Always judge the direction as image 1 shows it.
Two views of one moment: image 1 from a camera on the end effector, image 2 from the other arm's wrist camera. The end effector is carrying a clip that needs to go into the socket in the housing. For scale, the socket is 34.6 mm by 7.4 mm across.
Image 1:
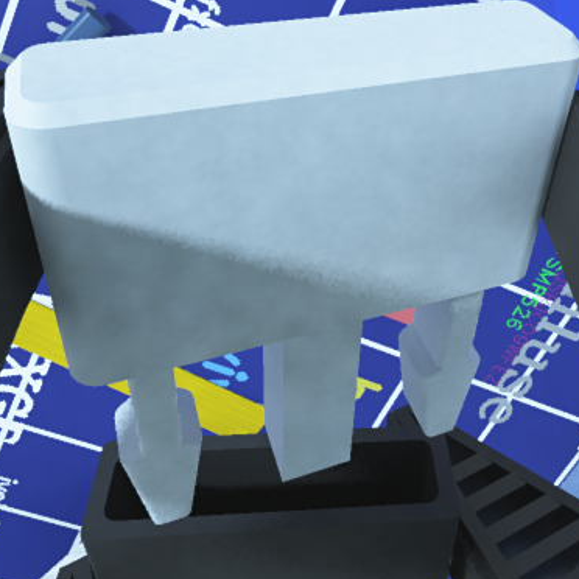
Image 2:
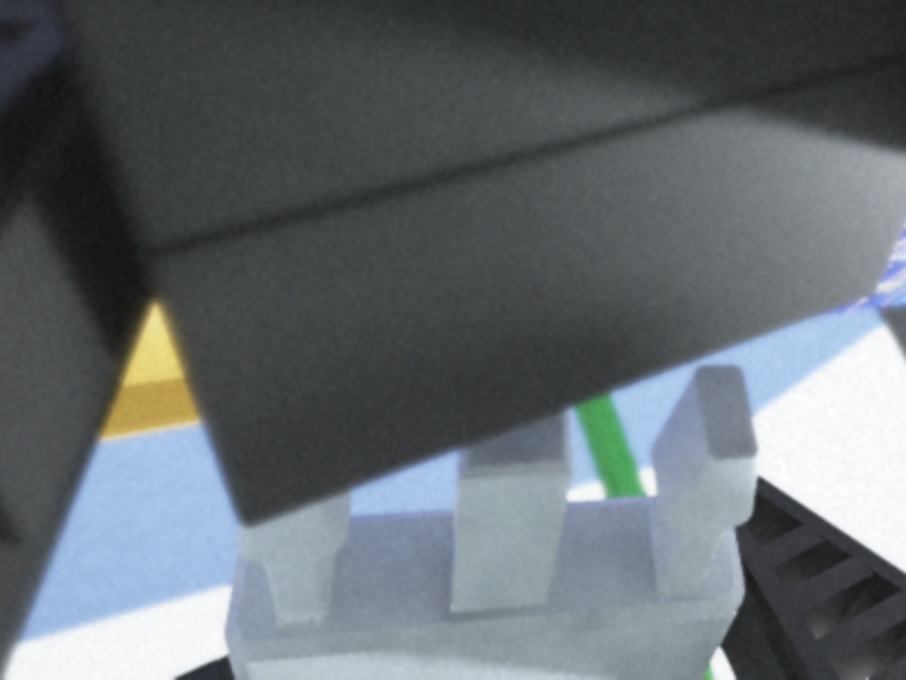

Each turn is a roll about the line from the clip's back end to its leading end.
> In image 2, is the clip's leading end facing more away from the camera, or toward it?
toward
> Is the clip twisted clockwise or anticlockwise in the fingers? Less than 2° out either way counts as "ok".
anticlockwise
